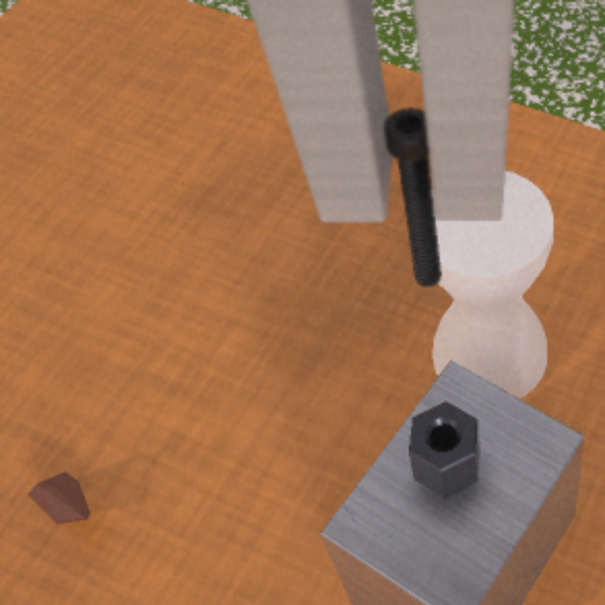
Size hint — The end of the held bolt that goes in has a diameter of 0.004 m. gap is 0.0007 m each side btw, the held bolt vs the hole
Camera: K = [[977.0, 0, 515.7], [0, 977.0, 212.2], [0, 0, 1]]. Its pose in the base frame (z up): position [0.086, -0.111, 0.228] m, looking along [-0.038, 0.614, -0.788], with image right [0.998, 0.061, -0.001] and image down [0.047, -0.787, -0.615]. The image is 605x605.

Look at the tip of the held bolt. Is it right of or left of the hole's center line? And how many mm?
right, 0.9 mm

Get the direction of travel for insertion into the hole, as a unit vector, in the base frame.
[0.00, 0.00, -1.00]

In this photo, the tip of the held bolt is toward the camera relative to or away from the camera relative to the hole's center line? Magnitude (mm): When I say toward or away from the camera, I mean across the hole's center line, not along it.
toward, 0.2 mm

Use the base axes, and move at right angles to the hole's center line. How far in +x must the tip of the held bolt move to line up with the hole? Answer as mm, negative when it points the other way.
-0.9

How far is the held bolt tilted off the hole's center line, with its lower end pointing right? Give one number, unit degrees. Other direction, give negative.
0.0
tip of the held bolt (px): (428, 277)
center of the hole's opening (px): (443, 434)
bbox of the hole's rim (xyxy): [429, 421, 457, 448]
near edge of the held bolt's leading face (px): (429, 288)
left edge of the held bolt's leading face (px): (415, 278)
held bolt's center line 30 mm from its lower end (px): (410, 136)
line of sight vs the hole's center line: 25.5 degrees
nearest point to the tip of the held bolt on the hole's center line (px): (421, 277)
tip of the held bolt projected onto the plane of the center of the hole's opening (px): (448, 434)
